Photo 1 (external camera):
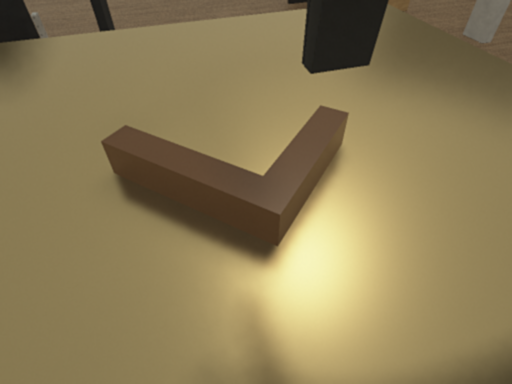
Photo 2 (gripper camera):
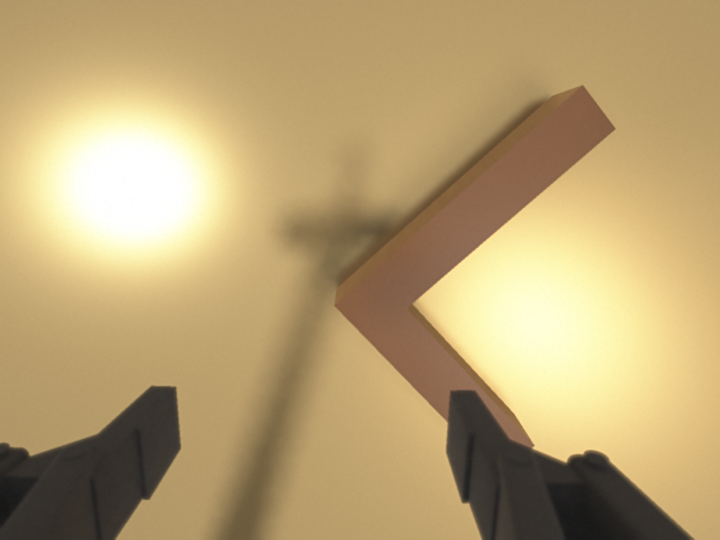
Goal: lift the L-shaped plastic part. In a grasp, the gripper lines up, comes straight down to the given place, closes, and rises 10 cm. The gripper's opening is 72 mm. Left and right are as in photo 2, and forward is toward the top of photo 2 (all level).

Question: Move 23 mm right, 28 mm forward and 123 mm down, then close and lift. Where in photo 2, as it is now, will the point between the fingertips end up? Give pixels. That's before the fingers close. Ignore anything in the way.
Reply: (378, 241)

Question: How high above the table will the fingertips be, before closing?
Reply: 20 mm

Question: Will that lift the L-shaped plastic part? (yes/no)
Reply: no

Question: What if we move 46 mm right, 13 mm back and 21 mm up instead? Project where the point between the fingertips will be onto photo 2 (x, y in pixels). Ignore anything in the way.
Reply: (507, 519)

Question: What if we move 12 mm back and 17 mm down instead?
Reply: (319, 425)
